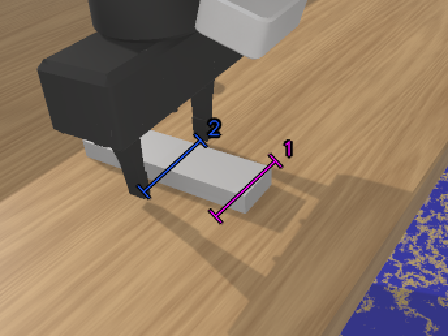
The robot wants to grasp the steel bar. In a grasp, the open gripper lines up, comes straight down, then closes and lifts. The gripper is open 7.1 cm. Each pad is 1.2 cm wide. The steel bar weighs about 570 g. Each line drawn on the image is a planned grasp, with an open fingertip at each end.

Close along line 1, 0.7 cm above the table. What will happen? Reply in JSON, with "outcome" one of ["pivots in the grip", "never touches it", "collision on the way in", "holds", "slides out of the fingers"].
{"outcome": "pivots in the grip"}
